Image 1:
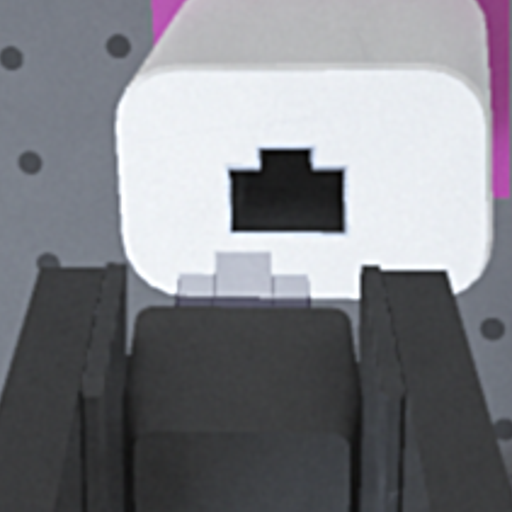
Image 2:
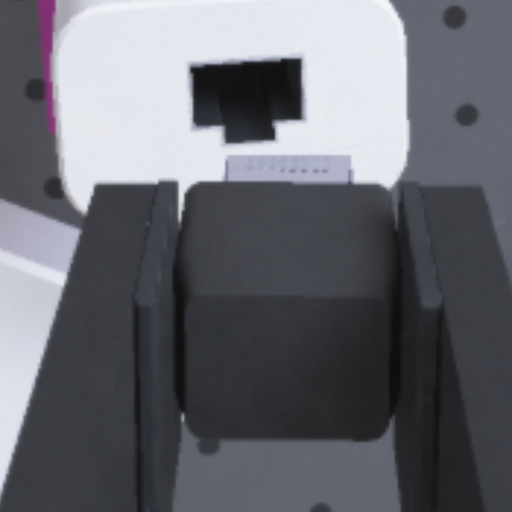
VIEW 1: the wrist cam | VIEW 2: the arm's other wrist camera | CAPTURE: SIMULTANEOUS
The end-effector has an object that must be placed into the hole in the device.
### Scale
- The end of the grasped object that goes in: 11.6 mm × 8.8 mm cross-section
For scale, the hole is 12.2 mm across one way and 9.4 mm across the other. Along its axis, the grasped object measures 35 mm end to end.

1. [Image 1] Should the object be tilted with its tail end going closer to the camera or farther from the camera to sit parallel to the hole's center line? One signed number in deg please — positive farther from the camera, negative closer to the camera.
1.8

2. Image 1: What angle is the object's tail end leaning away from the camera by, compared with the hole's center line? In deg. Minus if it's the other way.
-1.8

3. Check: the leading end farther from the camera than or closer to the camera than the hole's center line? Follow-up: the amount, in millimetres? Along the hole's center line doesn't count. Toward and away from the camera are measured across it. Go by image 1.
0.4 mm farther

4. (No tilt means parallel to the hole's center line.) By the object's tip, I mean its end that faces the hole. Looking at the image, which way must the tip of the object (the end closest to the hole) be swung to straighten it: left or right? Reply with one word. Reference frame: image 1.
right

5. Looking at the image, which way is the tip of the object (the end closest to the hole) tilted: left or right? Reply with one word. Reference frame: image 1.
left

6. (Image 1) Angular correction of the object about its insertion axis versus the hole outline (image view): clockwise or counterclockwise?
counterclockwise

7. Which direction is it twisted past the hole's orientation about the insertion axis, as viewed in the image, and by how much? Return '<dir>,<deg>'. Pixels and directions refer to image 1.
clockwise,2.6
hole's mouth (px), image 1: (287, 200)
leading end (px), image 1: (243, 307)
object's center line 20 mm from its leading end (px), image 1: (242, 410)
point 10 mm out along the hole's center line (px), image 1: (277, 235)
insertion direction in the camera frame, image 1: [0.14, -0.25, 0.96]
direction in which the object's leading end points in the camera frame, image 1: [0.02, -0.25, 0.97]
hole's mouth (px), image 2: (247, 92)
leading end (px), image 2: (288, 186)
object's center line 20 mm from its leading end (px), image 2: (287, 280)
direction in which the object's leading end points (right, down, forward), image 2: [0.02, -0.25, 0.97]
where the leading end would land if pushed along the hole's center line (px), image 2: (258, 91)
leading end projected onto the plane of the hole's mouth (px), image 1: (275, 201)
